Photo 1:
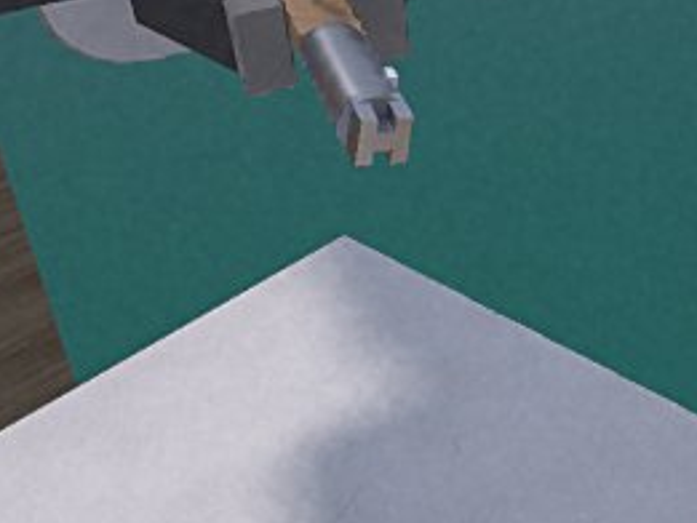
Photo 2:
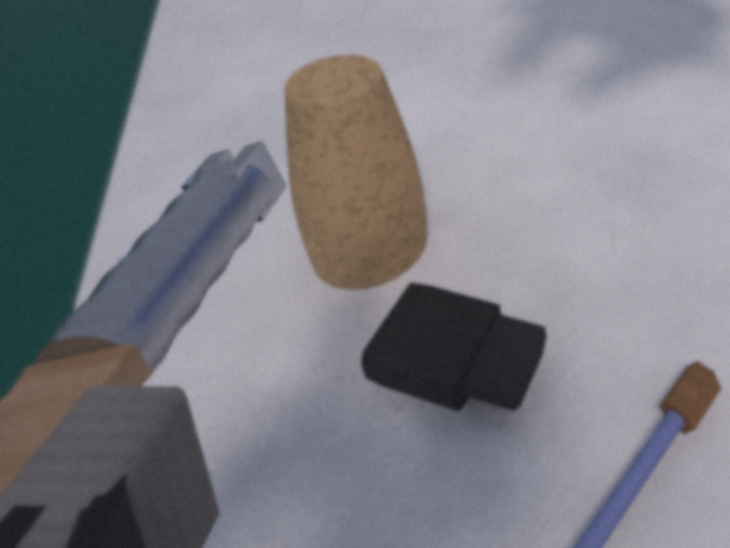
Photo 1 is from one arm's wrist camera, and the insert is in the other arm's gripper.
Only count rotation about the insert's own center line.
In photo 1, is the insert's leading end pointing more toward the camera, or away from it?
Toward
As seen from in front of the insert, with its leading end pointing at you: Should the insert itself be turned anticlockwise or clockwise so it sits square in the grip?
Anticlockwise
